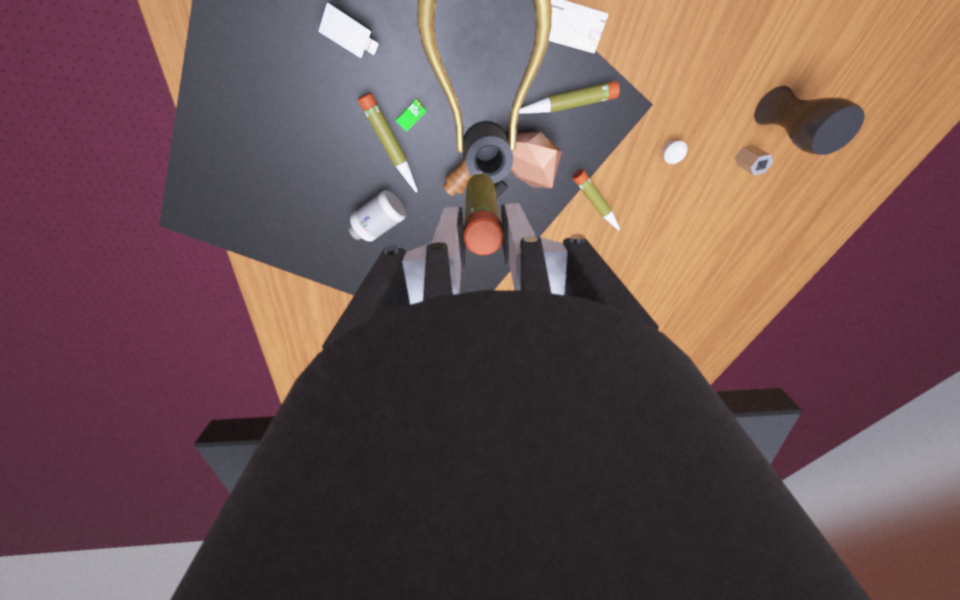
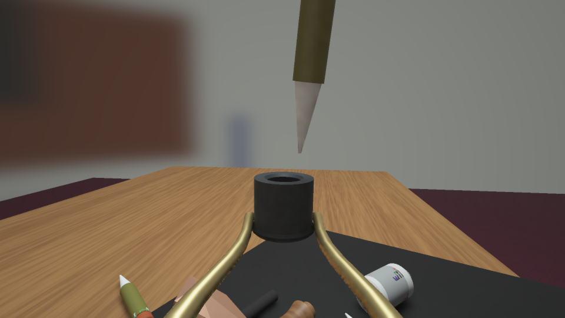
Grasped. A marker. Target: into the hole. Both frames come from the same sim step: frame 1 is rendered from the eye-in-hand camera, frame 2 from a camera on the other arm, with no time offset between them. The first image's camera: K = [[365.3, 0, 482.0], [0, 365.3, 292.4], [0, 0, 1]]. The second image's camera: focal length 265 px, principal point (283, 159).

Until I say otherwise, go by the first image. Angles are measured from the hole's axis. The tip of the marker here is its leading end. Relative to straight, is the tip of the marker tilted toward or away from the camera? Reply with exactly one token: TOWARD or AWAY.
AWAY
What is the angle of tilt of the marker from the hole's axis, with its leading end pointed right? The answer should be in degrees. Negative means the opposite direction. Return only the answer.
2
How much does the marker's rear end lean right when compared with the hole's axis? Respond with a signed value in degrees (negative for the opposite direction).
-2
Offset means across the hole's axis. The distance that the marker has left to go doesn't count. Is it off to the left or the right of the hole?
left
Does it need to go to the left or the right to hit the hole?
right
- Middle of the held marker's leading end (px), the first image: (479, 171)
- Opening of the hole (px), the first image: (489, 161)
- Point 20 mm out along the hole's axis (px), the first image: (493, 172)
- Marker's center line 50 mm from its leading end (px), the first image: (480, 192)
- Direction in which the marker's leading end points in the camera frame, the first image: [-0.02, -0.52, 0.85]
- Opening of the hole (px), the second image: (283, 177)
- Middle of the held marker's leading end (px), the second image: (299, 153)
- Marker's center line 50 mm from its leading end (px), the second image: (310, 62)
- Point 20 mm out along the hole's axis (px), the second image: (284, 143)
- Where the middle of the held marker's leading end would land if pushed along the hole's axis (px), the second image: (299, 177)
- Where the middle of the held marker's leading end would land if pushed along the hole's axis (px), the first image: (477, 163)
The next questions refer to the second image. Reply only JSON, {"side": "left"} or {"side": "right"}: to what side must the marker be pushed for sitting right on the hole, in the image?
{"side": "left"}
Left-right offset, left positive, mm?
-8.9 mm
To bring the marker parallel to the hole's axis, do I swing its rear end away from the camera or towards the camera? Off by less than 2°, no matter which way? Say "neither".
Away
